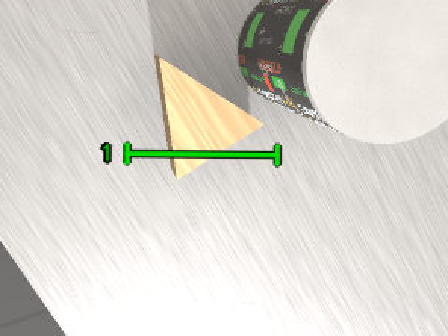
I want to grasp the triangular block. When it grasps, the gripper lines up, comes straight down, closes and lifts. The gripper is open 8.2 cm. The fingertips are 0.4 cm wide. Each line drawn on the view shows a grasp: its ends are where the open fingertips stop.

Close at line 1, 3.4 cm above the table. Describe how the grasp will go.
The fingers miss it, and close on air.
